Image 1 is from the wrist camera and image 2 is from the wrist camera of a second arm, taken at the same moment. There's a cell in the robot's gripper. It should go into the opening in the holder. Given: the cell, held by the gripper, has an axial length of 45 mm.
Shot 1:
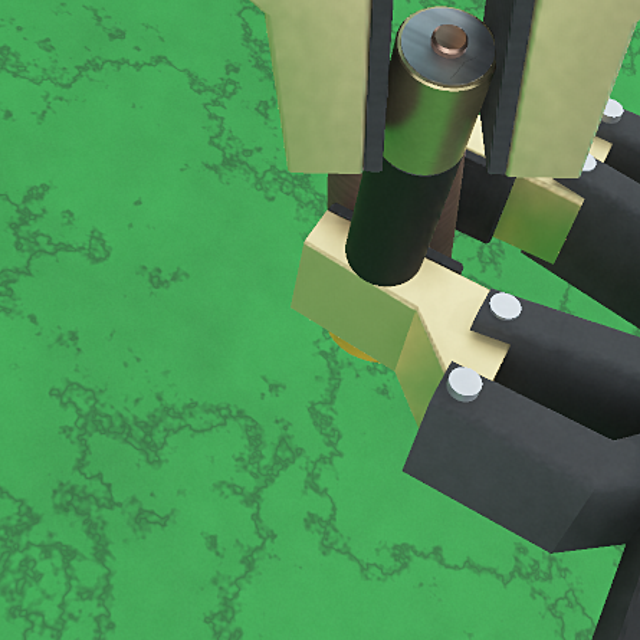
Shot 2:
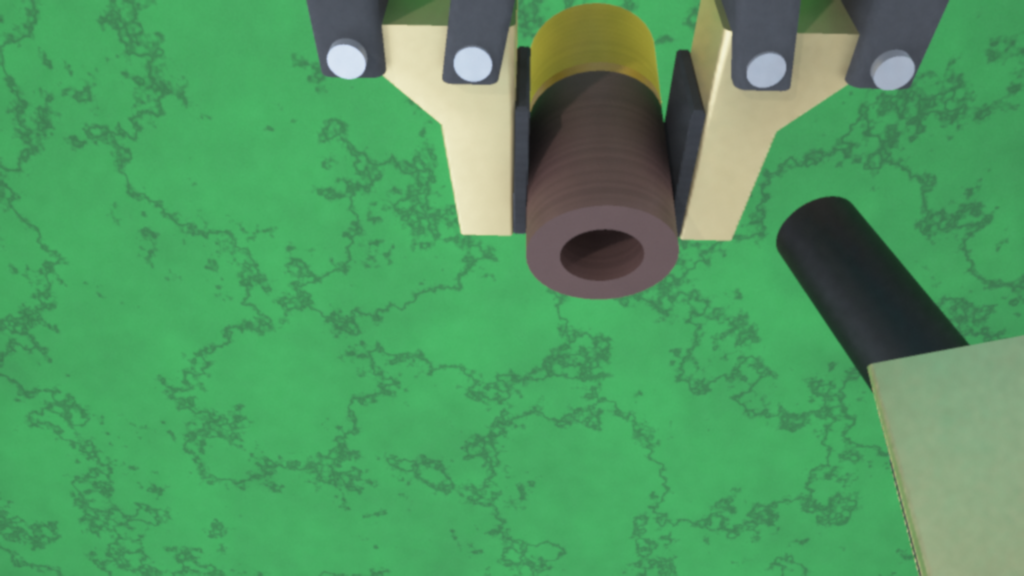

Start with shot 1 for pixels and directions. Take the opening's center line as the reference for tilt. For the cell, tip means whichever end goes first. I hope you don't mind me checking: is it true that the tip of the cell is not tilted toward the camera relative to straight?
Yes
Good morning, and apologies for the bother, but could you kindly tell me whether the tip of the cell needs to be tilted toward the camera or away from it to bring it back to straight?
Toward
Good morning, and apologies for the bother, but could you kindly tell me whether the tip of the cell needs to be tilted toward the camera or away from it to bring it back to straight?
Toward
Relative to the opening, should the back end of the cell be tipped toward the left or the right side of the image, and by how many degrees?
Toward the left side, 6 degrees
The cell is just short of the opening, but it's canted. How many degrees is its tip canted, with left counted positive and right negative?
+6°
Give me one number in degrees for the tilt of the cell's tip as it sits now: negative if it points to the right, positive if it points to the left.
+6°
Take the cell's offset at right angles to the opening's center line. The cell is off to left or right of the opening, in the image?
Left
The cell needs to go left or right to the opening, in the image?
Right
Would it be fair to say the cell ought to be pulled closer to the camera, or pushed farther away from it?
pushed
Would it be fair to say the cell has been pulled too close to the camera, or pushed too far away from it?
pulled
